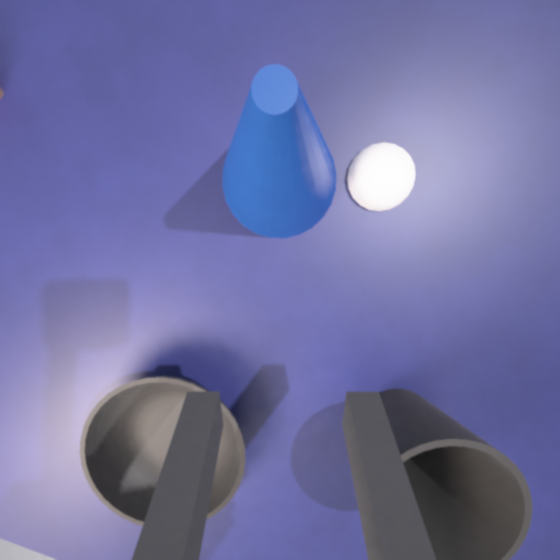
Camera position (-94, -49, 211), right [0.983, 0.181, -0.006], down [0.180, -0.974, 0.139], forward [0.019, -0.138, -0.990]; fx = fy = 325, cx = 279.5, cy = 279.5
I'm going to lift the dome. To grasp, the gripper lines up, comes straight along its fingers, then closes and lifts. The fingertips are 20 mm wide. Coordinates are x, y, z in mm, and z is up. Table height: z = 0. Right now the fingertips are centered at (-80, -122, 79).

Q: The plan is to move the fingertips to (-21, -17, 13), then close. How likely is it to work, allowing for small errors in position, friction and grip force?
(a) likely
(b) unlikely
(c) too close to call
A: b

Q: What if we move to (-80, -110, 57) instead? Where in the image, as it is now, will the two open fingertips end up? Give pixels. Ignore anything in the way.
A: (233, 361) and (340, 361)

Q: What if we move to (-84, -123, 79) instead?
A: (211, 408) and (333, 407)

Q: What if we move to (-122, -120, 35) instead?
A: (163, 350) and (257, 350)

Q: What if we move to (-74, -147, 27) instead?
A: (240, 402) and (327, 402)

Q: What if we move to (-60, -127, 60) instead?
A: (266, 403) and (373, 403)

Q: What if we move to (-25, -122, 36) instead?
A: (331, 384) and (424, 383)

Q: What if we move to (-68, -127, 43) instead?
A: (253, 385) and (350, 385)
